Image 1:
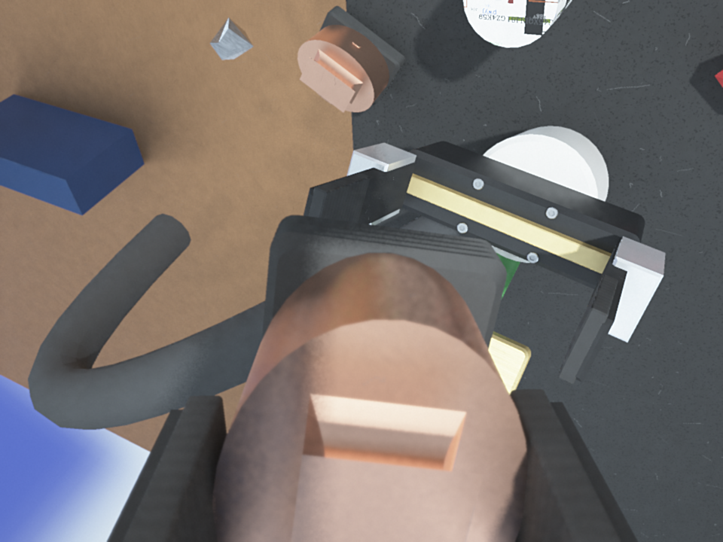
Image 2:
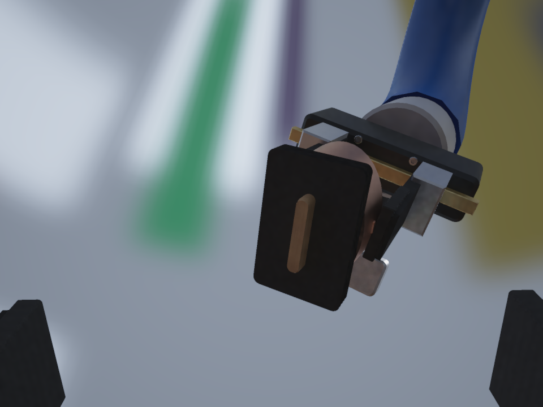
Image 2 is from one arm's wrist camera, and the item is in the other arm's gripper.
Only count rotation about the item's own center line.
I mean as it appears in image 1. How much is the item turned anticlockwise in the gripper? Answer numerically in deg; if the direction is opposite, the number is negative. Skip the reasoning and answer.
-9
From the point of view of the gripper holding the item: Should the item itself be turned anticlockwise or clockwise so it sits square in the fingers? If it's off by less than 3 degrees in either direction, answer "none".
Anticlockwise
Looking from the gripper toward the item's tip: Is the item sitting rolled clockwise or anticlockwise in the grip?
Clockwise
